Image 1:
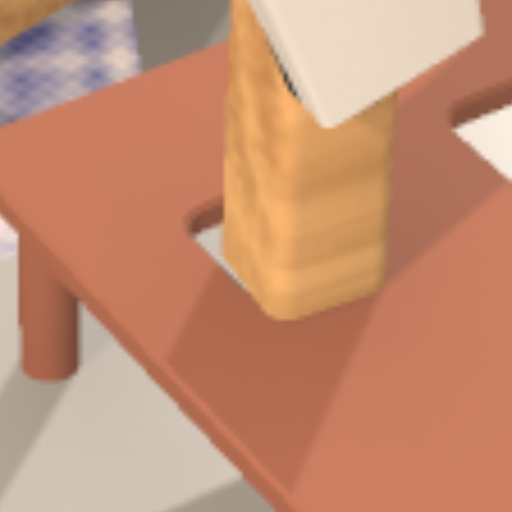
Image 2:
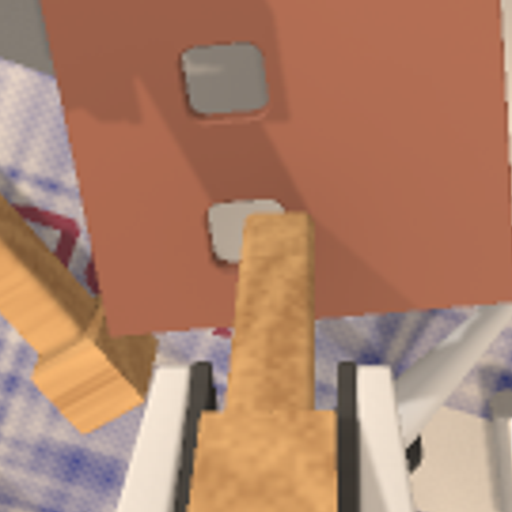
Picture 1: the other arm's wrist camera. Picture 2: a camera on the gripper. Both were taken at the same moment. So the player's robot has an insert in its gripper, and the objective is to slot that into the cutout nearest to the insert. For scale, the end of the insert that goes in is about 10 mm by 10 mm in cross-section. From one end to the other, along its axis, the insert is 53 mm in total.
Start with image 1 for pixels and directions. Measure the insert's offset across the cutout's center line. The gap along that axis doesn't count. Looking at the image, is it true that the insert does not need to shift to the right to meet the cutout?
Yes
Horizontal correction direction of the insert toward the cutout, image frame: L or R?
L
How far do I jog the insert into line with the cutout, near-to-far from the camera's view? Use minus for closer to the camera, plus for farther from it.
+4.3 mm
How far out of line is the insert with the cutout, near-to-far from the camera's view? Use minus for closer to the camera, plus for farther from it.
-4.3 mm
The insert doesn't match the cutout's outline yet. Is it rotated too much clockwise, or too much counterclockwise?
It's rotated too much clockwise.
